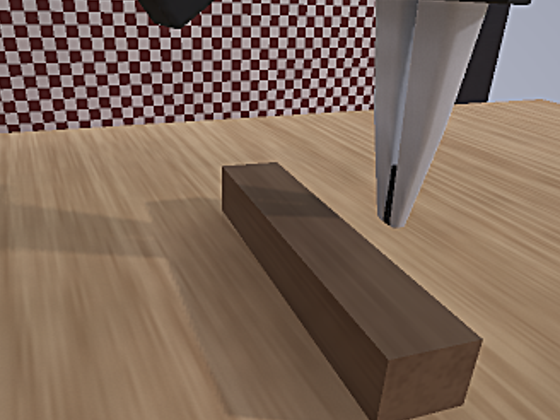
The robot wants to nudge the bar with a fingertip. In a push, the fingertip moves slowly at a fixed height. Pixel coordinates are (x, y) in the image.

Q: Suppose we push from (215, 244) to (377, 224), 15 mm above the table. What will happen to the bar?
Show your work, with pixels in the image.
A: In the image, it goes mostly right.
The center of mass is at (310, 254).
The push's line passes above the center of mass.
Pushing right, above the center of mass, turns it clockwise.
Answer: It slides, and turns clockwise by about 40° (seen from above).
